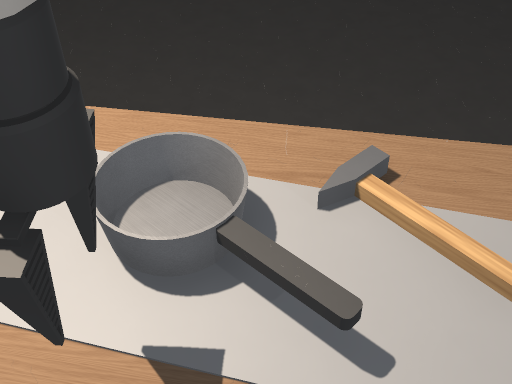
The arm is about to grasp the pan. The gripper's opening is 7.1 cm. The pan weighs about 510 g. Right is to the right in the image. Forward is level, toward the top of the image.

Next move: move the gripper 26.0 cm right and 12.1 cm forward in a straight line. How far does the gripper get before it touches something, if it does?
All the way
